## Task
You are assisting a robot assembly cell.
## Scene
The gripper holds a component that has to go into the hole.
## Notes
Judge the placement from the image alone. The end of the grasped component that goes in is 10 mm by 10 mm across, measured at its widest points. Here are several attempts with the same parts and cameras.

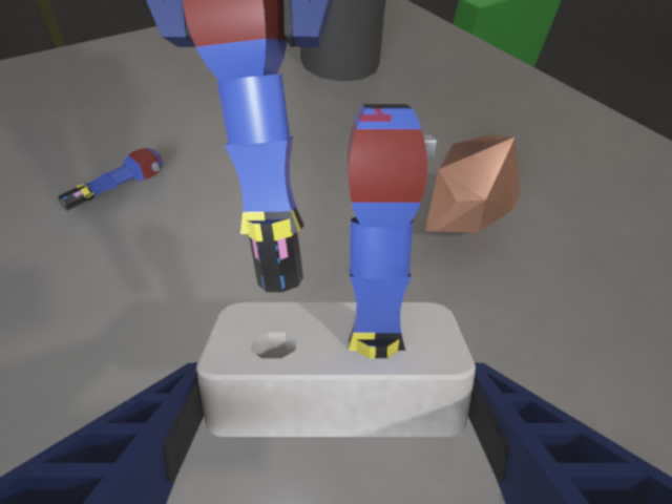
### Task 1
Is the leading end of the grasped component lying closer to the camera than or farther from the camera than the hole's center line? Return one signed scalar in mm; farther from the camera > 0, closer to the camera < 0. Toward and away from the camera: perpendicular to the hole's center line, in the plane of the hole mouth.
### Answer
2.9

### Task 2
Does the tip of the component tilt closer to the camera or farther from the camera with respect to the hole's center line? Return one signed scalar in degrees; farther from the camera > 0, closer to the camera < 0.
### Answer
-3

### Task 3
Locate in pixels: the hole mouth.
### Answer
[274, 345]

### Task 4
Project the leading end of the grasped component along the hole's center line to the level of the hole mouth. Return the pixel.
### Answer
[284, 337]

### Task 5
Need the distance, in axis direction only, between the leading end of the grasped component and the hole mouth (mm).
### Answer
15.2 mm

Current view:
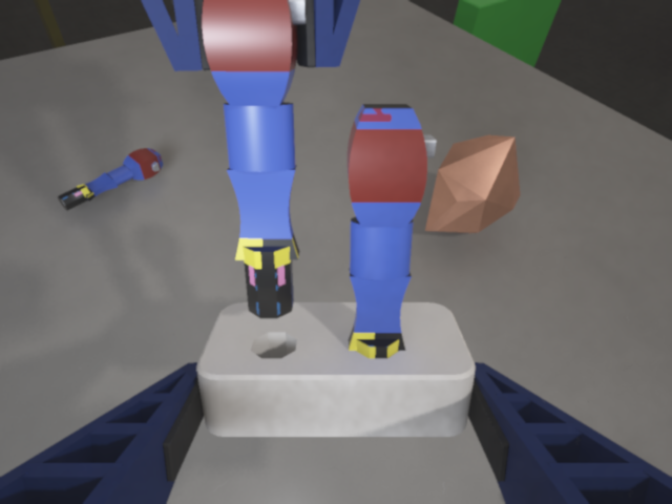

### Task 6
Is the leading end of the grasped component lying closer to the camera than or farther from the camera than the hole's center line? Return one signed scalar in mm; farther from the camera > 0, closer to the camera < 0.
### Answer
0.0

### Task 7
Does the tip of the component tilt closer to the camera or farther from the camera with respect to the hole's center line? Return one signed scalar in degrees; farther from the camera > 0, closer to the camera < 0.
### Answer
0

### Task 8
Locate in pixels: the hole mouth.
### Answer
[274, 345]

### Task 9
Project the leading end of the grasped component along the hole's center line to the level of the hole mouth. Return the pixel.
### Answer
[274, 345]

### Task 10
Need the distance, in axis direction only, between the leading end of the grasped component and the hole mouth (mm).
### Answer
10.5 mm

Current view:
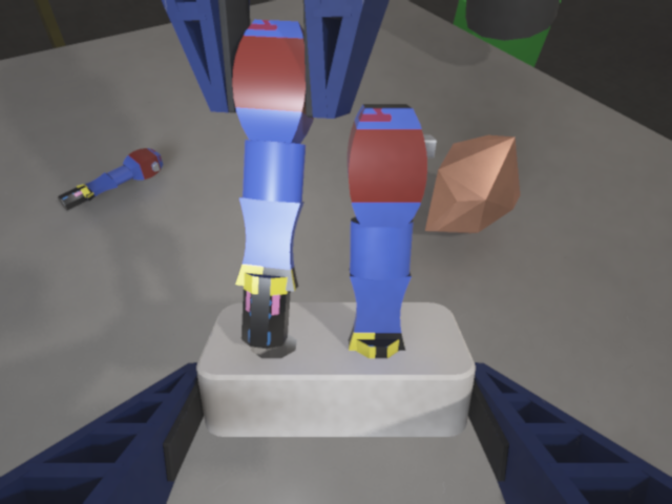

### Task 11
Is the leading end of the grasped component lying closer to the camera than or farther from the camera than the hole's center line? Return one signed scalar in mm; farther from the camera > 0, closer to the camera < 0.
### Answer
-1.8

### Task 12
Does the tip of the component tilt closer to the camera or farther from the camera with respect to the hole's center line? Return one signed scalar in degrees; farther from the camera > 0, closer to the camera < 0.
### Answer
-12

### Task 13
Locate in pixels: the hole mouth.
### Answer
[274, 345]

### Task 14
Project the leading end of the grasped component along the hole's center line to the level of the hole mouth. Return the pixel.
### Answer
[265, 350]

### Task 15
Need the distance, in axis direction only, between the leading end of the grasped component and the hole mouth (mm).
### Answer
2.9 mm

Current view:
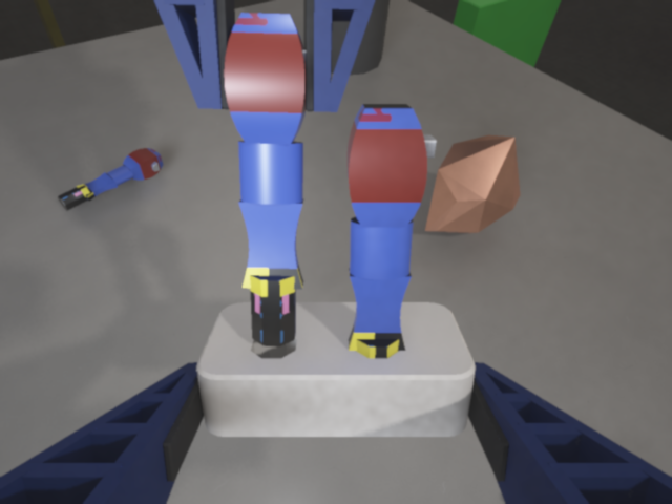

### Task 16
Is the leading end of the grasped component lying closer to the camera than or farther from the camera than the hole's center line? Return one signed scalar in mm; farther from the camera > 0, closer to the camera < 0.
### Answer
-0.2

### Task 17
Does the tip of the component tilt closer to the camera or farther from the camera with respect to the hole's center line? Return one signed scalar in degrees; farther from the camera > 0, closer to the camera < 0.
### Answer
-5

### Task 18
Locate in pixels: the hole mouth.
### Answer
[274, 345]

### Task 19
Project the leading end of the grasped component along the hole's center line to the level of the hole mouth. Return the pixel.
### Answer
[275, 345]

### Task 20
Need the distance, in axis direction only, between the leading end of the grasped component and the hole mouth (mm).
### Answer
2.7 mm

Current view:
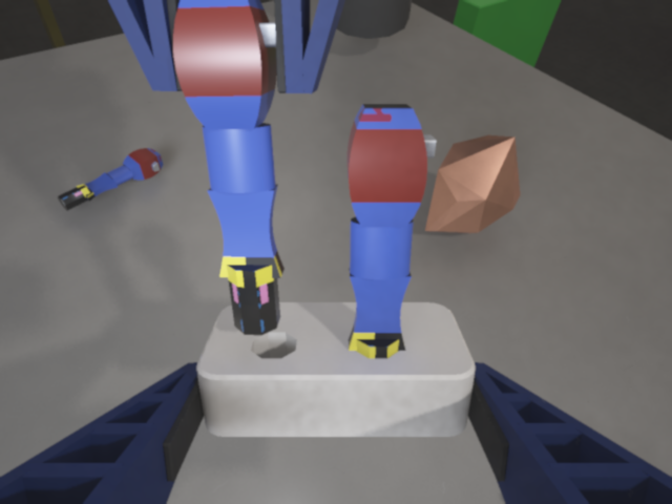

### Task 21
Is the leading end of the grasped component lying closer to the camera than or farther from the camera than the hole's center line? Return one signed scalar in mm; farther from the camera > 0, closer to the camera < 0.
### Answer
-0.1

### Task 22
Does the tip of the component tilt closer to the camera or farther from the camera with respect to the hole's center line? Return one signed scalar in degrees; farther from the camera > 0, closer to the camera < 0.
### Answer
1

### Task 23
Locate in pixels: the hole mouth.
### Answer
[274, 345]

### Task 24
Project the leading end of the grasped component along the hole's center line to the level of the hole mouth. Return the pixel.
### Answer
[260, 346]

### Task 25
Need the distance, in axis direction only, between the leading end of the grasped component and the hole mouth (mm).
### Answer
6.6 mm

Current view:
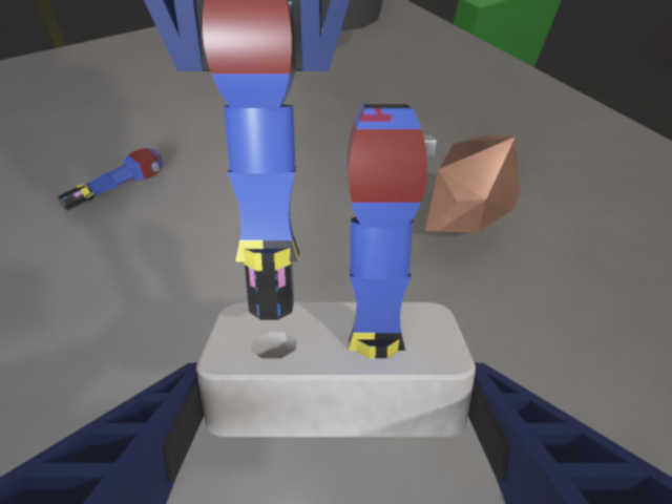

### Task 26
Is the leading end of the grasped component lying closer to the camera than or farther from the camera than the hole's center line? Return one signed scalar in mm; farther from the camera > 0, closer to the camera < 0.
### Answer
0.0

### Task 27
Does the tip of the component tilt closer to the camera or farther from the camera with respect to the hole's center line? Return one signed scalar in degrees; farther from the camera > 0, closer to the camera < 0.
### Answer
0

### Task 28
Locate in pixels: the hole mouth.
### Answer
[274, 345]

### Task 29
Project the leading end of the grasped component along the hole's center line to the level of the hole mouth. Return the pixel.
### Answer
[274, 345]

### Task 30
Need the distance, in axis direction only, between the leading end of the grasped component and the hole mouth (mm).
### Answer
10.1 mm

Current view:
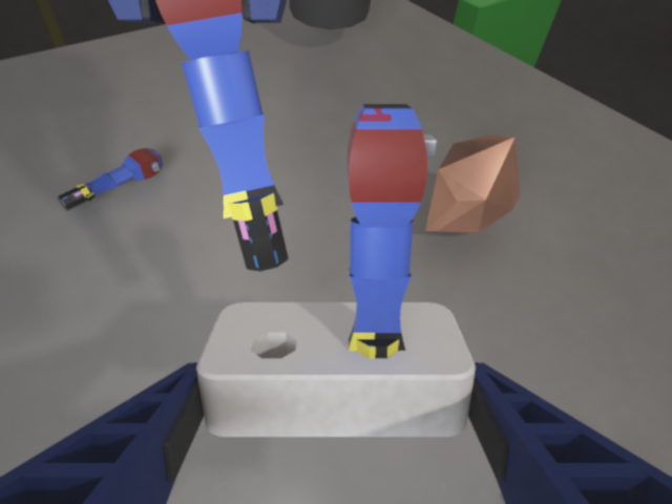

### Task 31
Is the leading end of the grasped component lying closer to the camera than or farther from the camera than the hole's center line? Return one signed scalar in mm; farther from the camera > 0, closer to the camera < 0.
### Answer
6.1

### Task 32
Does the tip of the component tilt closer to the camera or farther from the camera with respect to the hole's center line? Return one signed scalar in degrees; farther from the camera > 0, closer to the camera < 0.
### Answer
-2

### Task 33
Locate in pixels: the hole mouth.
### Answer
[274, 345]

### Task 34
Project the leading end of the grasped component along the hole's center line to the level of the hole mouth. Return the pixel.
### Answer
[272, 331]

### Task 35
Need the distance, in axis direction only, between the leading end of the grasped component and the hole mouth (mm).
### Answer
19.4 mm

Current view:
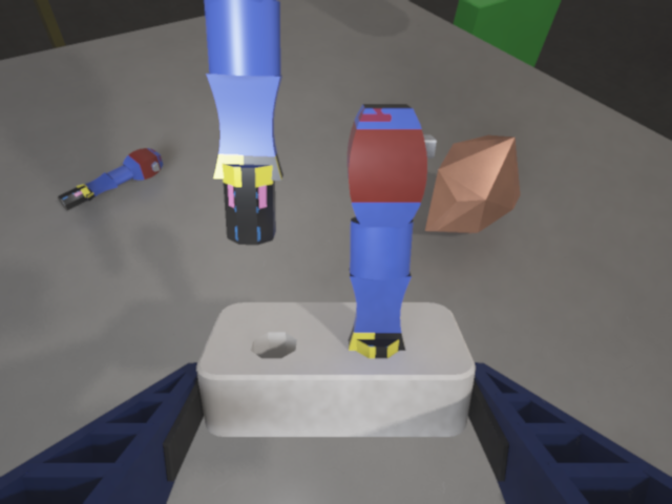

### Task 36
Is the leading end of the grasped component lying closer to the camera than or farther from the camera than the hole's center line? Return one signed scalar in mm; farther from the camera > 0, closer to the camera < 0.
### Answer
1.1

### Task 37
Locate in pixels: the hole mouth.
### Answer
[274, 345]

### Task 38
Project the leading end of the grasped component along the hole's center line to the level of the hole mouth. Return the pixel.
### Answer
[260, 343]

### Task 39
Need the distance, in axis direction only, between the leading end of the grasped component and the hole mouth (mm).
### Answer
28.1 mm
